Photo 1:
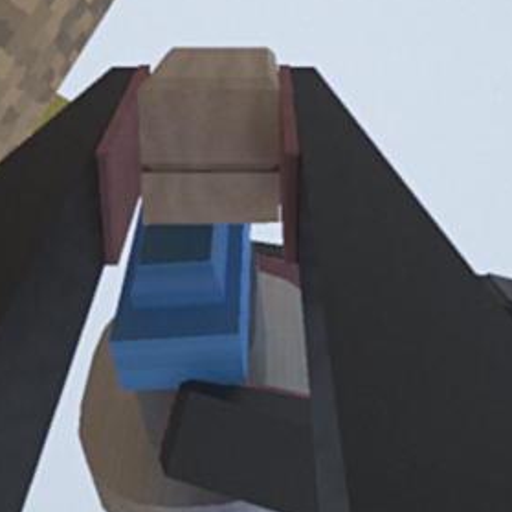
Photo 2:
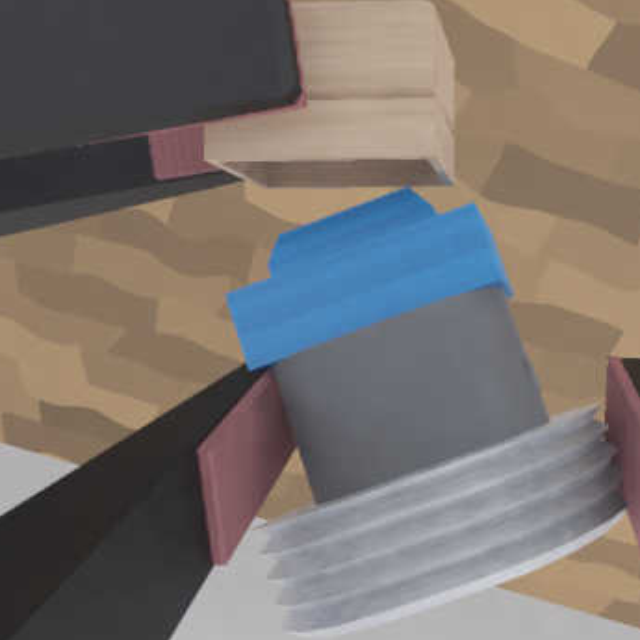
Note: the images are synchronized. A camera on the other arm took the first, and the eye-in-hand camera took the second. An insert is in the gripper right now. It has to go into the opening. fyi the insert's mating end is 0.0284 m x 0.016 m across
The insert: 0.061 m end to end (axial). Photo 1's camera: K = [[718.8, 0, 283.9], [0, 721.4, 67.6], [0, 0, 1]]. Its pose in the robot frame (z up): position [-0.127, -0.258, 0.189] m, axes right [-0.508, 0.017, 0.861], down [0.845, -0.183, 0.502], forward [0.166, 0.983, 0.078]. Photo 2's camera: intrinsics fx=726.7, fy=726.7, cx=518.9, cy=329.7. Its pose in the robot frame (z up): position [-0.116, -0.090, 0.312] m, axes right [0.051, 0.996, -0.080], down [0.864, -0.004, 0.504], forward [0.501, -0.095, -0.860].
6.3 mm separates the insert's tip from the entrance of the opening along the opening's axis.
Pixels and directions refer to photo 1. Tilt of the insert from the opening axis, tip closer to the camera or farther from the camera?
Closer
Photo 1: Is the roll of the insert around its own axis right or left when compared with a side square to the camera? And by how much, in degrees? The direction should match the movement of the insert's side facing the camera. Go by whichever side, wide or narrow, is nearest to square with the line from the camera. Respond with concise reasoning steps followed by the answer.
Across its tip, its midline runs from (146, 220) to (214, 216)
Square to the camera, that would run from (146, 225) to (214, 211)
So it's rolled about 13° left
Answer: Left, 13°
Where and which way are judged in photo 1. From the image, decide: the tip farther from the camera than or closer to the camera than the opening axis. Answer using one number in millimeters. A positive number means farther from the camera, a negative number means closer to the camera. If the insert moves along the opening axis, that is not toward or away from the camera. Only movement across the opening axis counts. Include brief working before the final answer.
Photo 1: tip at (180, 218), opening at (217, 187)
Photo 2: tip at (354, 219), opening at (340, 174)
Let g be the gap along the axis, d the offset away from photo 1's camera, and s the offset to the right in photo 1
s ≈ -6.9 mm
In photo 1 it looks 5.6 mm out along the axis: 0.94 g - 0.34 d - 0.01 s = 5.6
In photo 2 it looks 2.4 mm across the axis (right is positive): 0.98 d - 0.19 s = 2.4
Solving: g = 6.3 mm, d = 1.1 mm
Answer: 1.1
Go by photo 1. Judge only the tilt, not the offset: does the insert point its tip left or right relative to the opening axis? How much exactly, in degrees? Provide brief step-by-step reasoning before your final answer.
Tip at (180, 218)
30 mm back along its center line: (200, 327)
If it were straight, that would be at (183, 363)
The difference has a component of 16.9 px right
At about 4.98 px/mm, that's 16.9 / 4.98 = 3.4 mm
Its rear end leans asin(3.4 / 30) = 7° that way, so its tip points left
Answer: Left, 7°
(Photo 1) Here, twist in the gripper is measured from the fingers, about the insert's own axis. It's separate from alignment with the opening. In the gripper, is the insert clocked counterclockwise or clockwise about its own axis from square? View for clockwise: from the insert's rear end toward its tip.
Counterclockwise
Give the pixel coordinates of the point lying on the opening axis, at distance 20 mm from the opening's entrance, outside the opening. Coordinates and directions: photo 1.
(218, 286)
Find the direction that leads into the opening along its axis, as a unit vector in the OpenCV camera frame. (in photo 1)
[0.01, -0.98, -0.18]
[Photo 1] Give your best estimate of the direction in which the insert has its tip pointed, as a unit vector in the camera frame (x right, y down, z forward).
[-0.07, -0.86, -0.50]
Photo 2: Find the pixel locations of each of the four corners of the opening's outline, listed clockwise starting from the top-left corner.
(217, 162), (427, 158), (446, 185), (267, 187)
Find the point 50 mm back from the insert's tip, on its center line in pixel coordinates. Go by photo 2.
(448, 497)
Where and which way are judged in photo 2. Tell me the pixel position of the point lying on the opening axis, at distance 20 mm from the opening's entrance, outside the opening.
(340, 296)
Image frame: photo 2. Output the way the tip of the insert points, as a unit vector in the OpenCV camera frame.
[-0.33, -0.94, 0.10]
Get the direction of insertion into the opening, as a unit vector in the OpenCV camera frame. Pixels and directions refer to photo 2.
[0.00, -1.00, 0.00]
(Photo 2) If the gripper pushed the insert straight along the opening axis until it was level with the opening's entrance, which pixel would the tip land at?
(354, 183)
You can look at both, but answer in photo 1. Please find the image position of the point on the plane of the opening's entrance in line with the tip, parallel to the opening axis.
(179, 186)
